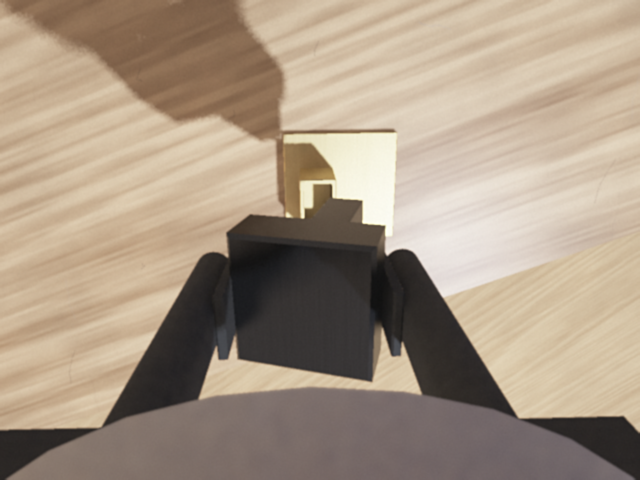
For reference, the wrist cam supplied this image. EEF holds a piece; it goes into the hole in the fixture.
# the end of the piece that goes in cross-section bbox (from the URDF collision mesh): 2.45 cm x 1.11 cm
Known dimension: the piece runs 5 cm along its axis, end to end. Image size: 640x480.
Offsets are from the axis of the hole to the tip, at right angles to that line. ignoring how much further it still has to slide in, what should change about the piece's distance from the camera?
make it farther
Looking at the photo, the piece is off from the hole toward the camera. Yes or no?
Yes
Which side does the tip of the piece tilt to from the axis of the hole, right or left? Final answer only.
Right
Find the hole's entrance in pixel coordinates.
(318, 213)
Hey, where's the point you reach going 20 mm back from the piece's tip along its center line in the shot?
(330, 259)
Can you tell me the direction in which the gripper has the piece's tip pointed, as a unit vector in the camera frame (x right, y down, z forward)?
[0.28, -0.35, 0.90]
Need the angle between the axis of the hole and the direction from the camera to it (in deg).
17
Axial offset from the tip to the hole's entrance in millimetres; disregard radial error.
43.5 mm
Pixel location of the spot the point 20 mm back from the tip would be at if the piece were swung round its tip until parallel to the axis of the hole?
(351, 258)
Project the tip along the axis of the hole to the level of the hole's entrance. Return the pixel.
(337, 200)
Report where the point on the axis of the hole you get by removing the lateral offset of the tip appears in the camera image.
(321, 251)
